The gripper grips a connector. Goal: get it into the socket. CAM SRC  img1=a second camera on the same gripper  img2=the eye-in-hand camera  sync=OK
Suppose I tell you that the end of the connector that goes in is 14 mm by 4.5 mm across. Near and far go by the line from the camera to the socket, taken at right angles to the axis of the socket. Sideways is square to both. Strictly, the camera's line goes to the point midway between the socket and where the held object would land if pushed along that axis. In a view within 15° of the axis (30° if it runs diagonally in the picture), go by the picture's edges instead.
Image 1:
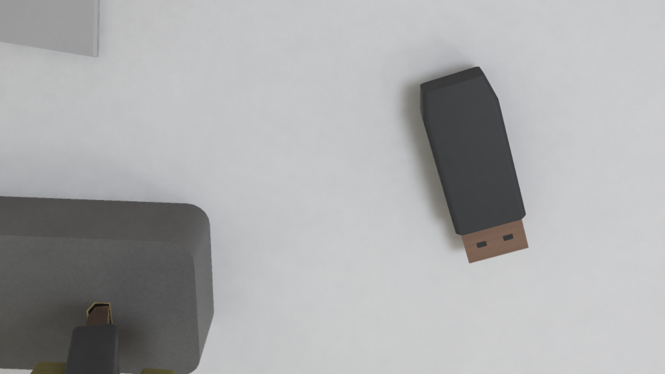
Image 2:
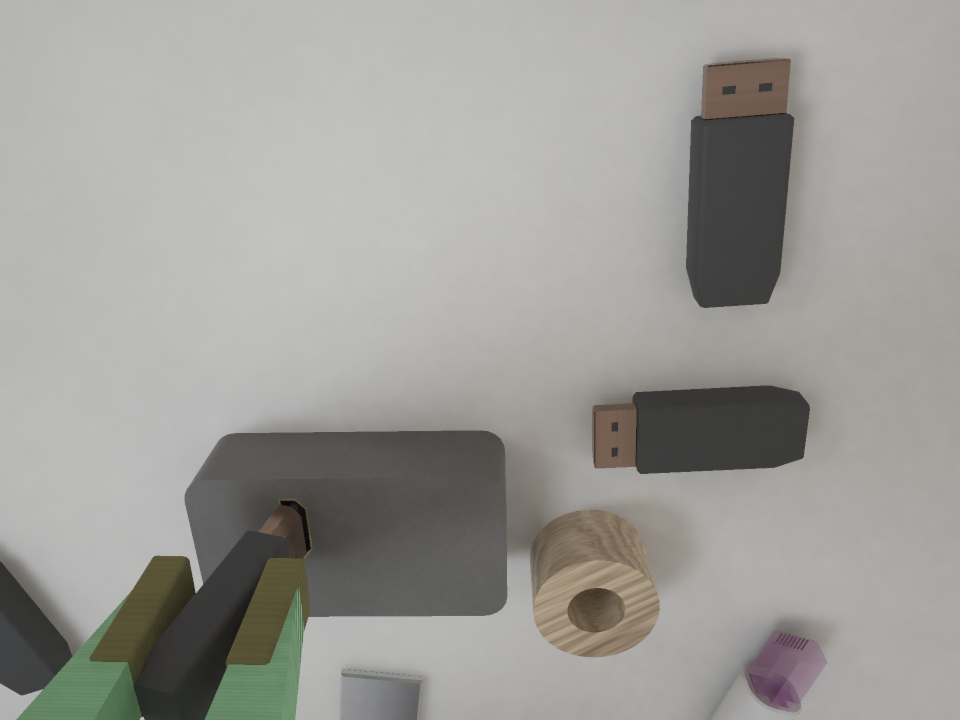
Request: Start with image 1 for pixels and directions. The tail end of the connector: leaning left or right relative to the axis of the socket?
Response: Right
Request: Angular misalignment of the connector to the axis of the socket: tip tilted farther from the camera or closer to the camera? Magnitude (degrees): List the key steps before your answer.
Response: Tip at [100, 333]
10 mm back along its center line: [96, 358]
If it were straight, that would be at [84, 362]
The difference has a component of 6.6 px closer to the camera
At about 3.69 px/mm, that's 6.6 / 3.69 = 1.8 mm
Its tail end leans asin(1.8 / 10) = 10° that way, so its tip points farther from the camera
Answer: Farther, 10°
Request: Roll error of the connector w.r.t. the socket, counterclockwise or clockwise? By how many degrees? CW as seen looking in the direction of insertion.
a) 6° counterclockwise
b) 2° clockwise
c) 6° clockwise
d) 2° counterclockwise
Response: b
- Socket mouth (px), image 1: [101, 329]
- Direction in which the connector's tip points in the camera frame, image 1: [-0.24, -0.35, 0.91]
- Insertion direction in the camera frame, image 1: [0.02, -0.42, 0.91]
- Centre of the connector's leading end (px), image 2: [294, 532]
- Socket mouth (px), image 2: [296, 529]
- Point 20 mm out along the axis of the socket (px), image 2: [270, 597]
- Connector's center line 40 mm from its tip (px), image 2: [175, 697]
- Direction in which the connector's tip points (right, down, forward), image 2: [0.27, -0.47, 0.84]
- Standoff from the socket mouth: 1.2 mm
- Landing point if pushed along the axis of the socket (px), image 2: [296, 528]
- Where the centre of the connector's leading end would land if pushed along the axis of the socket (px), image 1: [101, 330]
